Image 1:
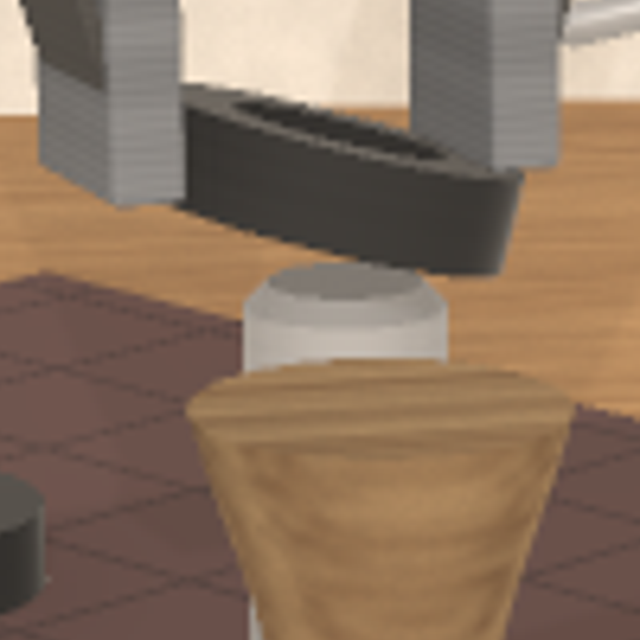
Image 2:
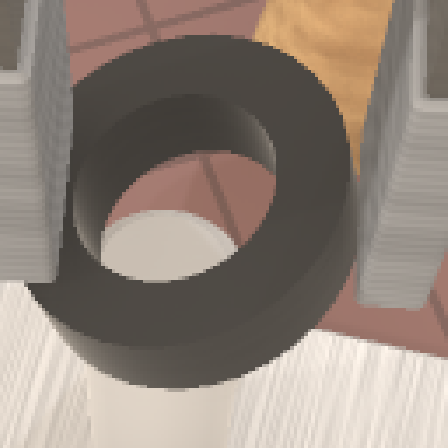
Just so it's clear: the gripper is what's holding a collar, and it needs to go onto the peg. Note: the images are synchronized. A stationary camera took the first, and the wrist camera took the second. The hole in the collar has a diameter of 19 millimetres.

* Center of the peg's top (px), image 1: [345, 280]
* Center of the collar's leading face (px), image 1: [316, 228]
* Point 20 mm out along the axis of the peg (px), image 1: [342, 46]
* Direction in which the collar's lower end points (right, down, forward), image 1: [-0.25, 0.95, 0.18]
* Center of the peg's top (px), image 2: [163, 273]
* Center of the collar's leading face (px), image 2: [195, 238]
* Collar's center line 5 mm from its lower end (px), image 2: [182, 208]
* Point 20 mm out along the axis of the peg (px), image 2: [166, 144]
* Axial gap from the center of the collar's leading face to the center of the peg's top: 5.0 mm
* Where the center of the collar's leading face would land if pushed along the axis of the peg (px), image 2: [193, 266]
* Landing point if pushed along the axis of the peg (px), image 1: [317, 286]
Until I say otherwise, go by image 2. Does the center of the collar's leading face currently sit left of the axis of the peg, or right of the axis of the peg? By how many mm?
2.9 mm right
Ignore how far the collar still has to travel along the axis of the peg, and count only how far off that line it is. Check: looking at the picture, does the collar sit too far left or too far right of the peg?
Too far right
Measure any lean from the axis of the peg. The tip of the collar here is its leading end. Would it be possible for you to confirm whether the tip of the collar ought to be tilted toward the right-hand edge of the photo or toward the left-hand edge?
It ought to be tilted toward the left-hand edge.
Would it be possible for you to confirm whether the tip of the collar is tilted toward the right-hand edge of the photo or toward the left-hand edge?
It is tilted toward the right-hand edge.
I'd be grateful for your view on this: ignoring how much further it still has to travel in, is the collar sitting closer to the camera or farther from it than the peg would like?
farther
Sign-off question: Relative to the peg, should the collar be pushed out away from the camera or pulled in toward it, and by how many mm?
In toward the camera, 0.8 mm
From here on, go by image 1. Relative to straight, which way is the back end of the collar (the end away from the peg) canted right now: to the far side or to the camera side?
Far side
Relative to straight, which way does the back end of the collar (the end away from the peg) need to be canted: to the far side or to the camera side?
Camera side
